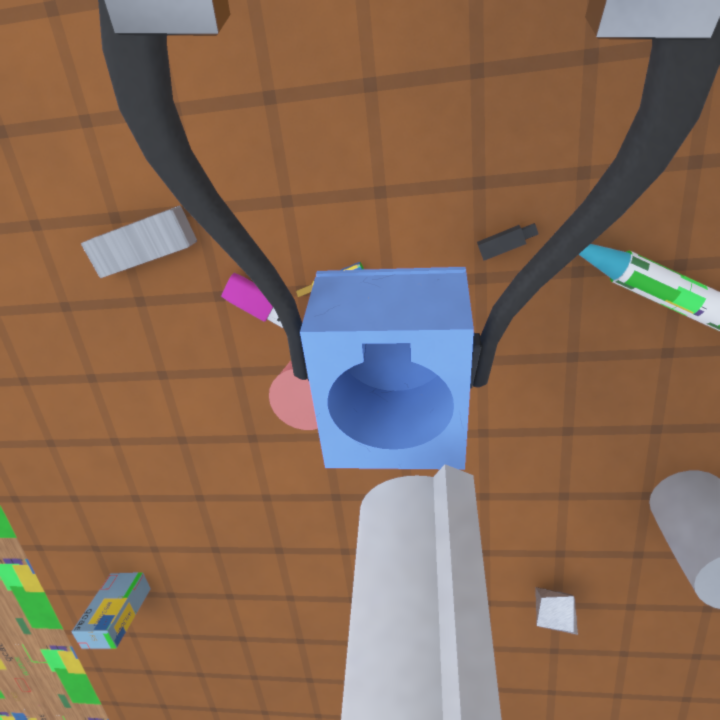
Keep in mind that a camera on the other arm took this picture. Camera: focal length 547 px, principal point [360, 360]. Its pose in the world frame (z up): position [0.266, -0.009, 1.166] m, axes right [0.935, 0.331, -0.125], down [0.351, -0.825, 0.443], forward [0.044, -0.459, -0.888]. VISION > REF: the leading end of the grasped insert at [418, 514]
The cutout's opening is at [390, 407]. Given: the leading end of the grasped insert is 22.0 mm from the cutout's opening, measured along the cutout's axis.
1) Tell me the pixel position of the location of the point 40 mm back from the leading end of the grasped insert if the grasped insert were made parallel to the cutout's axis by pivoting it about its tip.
[418, 685]
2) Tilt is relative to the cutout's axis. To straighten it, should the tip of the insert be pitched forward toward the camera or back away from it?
The tip should be pitched forward toward the camera.
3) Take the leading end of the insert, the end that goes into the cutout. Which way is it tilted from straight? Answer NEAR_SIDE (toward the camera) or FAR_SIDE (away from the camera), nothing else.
FAR_SIDE
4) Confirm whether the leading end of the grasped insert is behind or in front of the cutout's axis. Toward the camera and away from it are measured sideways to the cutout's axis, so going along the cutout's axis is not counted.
Behind
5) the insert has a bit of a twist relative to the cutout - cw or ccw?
cw
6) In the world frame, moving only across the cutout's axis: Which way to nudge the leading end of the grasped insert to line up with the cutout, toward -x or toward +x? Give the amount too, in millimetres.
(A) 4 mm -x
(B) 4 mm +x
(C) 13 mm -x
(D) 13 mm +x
C
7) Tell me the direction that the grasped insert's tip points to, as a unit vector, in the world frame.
[-0.11, 0.16, -0.98]
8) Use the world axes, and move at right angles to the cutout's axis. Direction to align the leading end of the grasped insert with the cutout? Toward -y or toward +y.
+y
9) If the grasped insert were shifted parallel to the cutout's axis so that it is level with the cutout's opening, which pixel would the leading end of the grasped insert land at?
[418, 449]
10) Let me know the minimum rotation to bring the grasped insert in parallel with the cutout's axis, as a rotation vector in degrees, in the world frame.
[2, 0, 0]
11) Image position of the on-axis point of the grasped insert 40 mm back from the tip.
[420, 682]
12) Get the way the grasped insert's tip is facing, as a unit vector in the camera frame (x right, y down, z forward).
[0.08, -0.60, 0.79]
